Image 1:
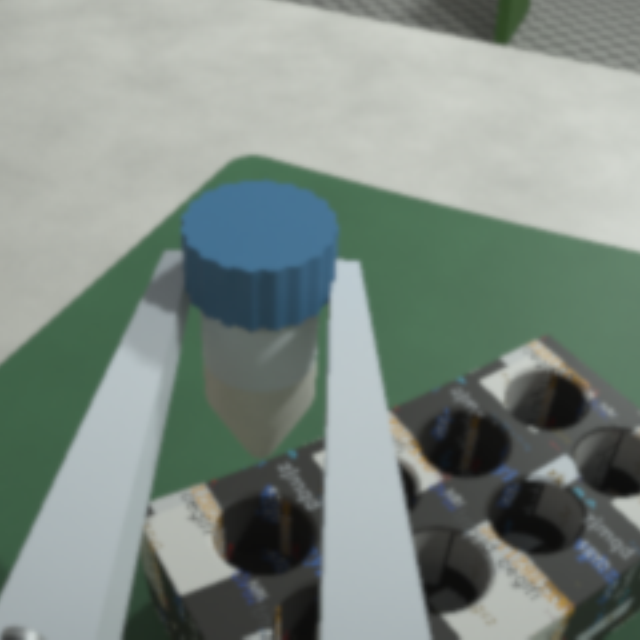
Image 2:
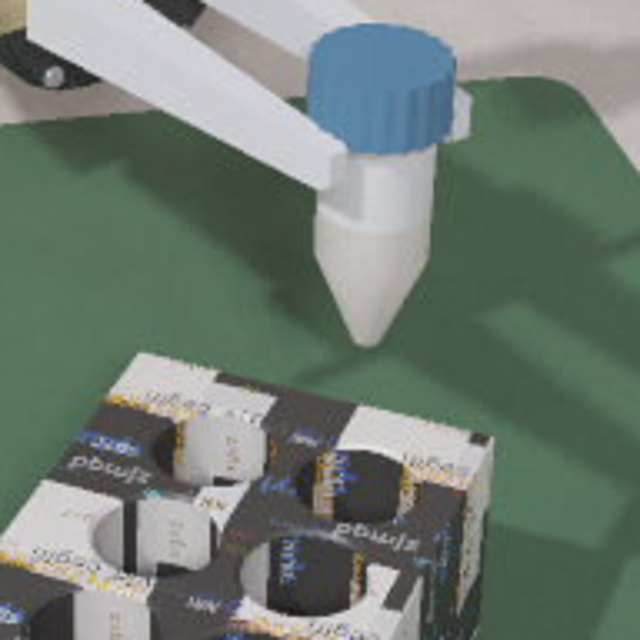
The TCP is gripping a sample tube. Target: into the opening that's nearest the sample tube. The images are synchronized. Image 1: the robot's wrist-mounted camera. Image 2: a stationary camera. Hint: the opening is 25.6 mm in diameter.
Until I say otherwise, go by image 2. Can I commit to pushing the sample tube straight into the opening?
Yes. It's lined up and straight, so guide it straight in.
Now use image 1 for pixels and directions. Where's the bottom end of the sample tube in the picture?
(260, 448)
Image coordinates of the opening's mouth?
(262, 532)
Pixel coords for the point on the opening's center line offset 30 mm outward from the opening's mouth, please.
(261, 462)
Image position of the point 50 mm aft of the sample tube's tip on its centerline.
(259, 281)
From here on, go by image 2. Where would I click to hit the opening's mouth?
(357, 482)
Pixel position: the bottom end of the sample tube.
(366, 338)
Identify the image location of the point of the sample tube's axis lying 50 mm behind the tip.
(379, 120)
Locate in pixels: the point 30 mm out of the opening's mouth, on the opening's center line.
(364, 359)
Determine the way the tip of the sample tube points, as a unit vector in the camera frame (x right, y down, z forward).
[-0.04, 0.91, 0.41]
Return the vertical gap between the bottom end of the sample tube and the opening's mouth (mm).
35.1 mm
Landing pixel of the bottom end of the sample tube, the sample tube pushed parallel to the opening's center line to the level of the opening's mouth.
(358, 481)
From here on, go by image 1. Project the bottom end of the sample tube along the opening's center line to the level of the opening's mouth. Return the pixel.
(261, 532)
